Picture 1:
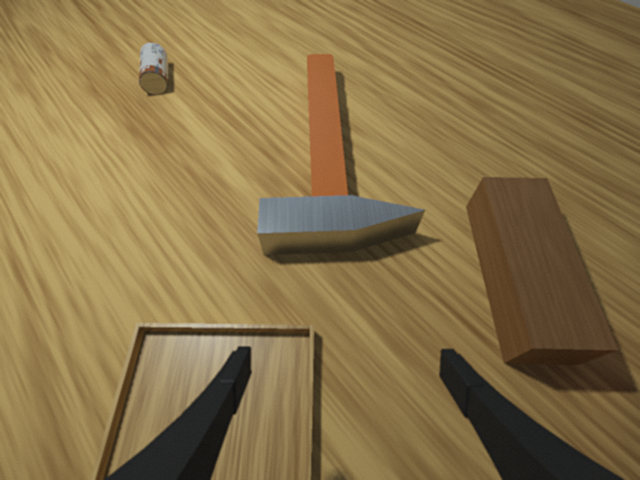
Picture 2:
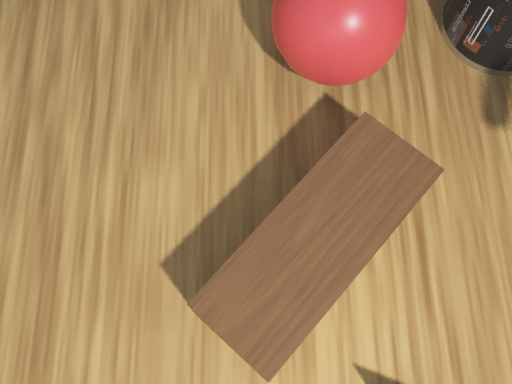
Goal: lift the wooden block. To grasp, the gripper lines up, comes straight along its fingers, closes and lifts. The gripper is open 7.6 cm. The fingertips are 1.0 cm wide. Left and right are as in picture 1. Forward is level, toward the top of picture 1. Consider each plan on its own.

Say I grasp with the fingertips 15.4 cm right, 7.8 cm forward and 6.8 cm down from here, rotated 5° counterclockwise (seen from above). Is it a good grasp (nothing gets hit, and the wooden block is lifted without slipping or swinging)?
No.

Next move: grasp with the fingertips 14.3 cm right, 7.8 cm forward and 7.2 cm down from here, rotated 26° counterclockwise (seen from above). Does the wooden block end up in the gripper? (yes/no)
no

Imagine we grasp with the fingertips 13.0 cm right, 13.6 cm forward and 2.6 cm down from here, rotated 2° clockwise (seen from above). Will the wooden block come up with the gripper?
No.

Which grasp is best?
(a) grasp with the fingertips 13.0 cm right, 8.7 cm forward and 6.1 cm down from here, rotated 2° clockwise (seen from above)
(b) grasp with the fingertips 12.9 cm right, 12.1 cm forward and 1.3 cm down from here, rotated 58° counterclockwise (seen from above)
(a)

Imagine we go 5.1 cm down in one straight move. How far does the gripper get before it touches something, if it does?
All the way
